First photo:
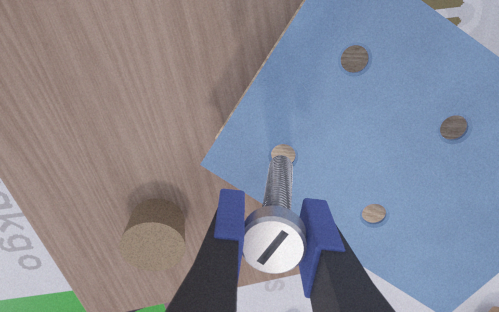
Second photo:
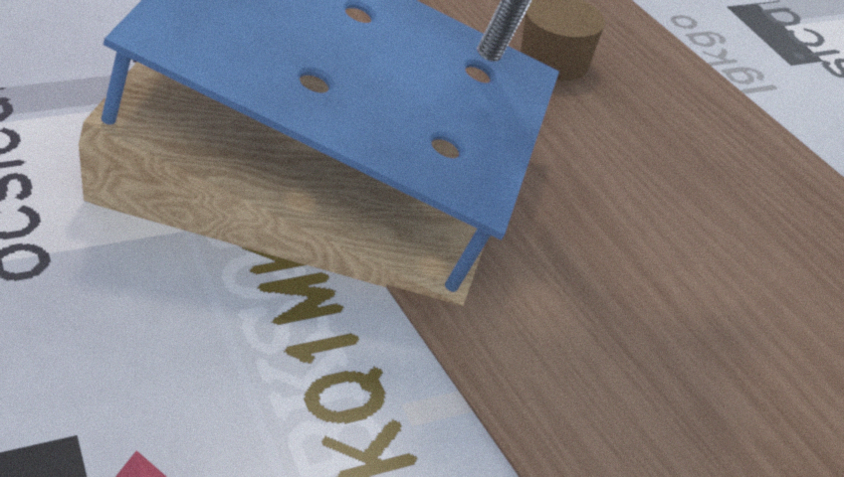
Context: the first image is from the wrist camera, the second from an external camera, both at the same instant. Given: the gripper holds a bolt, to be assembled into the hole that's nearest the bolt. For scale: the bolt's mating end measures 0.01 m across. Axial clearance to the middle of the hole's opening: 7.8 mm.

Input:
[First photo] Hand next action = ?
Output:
Move the bolt 1.0 mm toward the viewer. Then push it straight in.
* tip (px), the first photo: (280, 165)
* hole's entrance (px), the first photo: (283, 156)
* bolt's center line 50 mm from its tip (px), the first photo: (274, 230)
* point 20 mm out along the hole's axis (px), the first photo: (280, 175)
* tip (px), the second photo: (488, 53)
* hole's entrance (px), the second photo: (479, 71)
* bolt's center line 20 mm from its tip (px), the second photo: (510, 11)
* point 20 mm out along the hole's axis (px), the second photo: (501, 29)
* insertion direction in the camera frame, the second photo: [-0.36, 0.65, 0.67]
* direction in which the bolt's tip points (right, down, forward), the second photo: [-0.35, 0.65, 0.68]
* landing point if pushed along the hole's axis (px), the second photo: (480, 69)
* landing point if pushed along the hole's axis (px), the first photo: (281, 158)

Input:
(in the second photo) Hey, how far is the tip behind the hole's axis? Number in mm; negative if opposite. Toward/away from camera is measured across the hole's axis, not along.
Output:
1.1
